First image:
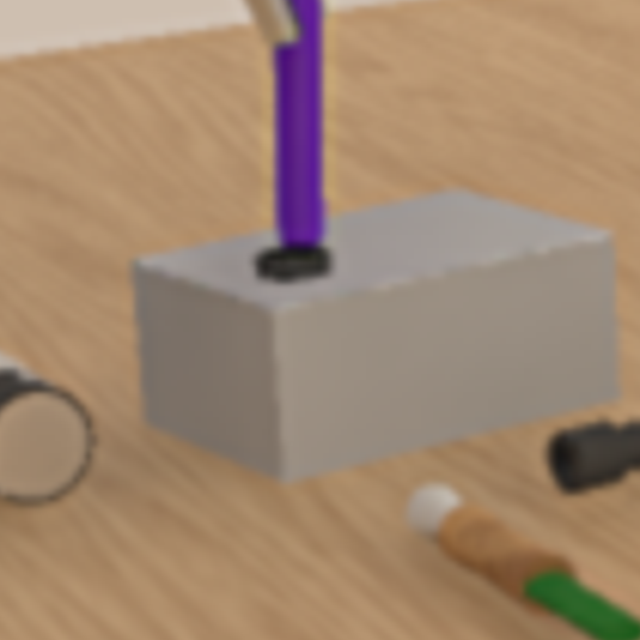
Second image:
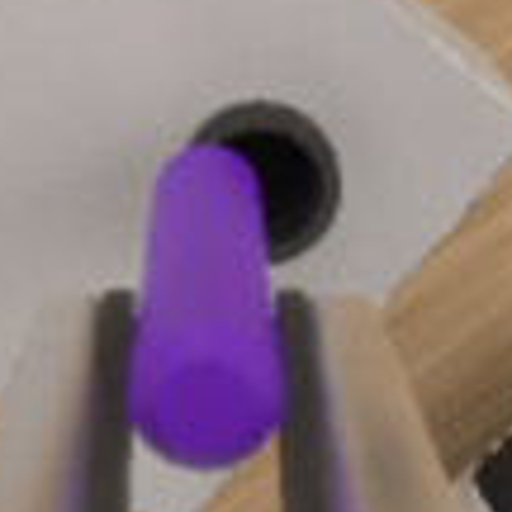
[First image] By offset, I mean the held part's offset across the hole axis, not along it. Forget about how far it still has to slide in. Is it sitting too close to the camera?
No

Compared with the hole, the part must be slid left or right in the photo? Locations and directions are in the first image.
Left

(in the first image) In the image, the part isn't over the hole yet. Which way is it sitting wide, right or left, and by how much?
Right, 1.5 mm

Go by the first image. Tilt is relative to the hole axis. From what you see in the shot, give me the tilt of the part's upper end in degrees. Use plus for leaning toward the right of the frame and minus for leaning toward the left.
3°

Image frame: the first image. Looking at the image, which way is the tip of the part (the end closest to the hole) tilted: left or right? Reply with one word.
left

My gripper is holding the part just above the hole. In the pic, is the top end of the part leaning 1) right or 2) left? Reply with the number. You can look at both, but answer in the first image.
1
